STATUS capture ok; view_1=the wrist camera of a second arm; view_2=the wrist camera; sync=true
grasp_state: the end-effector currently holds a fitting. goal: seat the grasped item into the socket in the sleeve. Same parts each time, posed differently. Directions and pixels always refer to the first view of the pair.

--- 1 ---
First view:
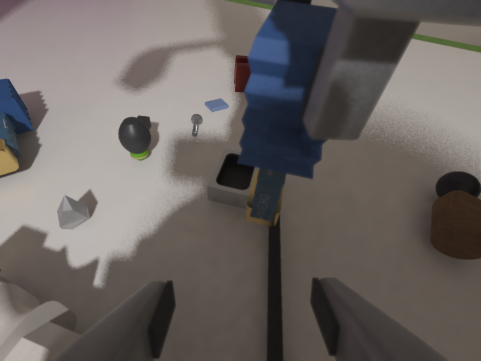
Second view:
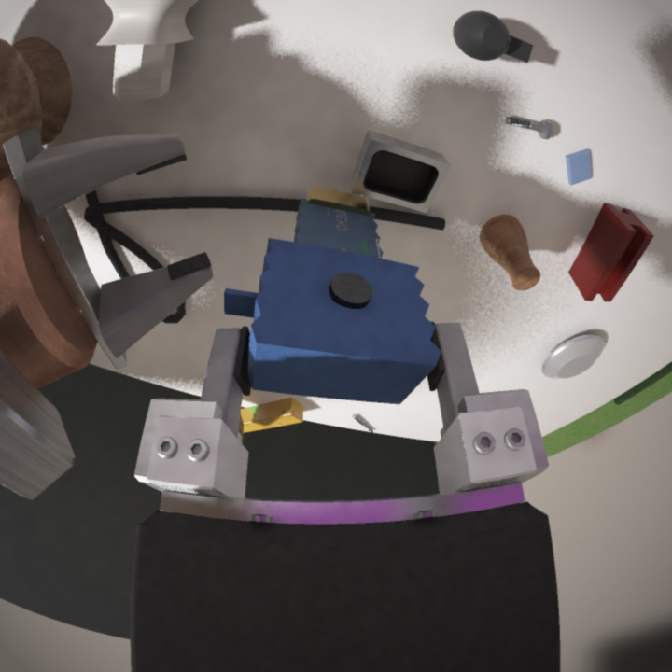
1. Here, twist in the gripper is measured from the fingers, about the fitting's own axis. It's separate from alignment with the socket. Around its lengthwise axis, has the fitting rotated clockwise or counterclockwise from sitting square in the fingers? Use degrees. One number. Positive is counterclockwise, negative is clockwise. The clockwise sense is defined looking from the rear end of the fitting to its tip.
-15
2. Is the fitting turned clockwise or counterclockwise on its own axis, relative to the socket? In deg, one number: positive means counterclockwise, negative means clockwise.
1
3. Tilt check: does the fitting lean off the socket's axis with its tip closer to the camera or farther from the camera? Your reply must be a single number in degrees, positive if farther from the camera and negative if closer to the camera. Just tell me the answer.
0
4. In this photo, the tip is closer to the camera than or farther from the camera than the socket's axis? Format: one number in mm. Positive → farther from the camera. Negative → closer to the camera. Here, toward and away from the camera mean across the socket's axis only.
-26.3
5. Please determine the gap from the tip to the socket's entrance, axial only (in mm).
1.8 mm

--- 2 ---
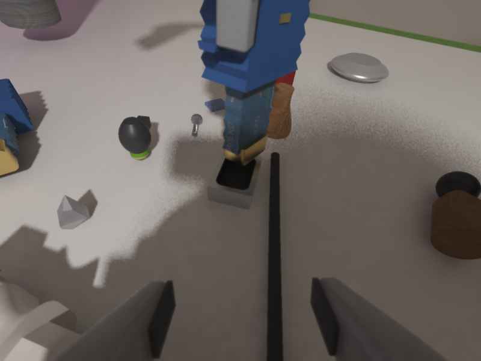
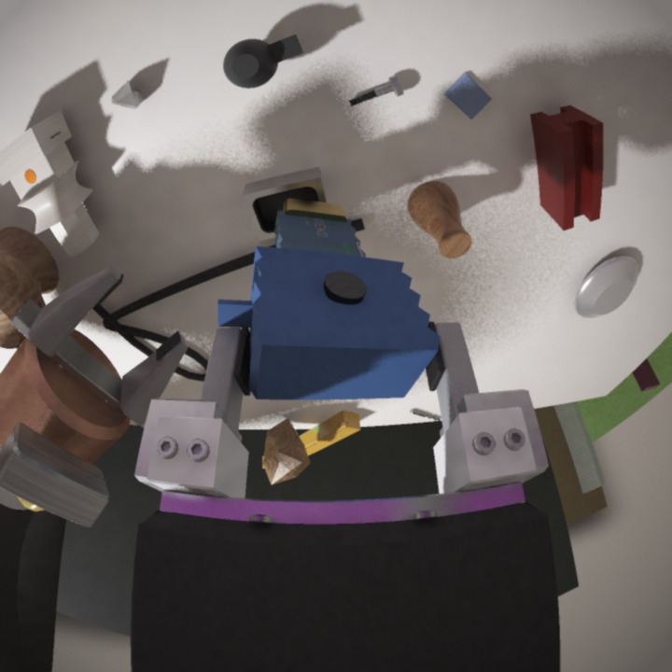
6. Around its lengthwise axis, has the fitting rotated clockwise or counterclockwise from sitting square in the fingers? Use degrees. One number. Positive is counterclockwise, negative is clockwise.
-15
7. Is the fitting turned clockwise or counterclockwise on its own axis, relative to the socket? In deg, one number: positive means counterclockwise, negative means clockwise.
-24
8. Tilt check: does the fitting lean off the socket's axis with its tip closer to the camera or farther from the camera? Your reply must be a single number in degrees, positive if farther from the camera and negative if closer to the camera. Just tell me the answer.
-6
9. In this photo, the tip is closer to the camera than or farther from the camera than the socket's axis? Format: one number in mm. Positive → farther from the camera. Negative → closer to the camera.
10.4
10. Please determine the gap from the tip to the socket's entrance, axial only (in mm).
6.3 mm
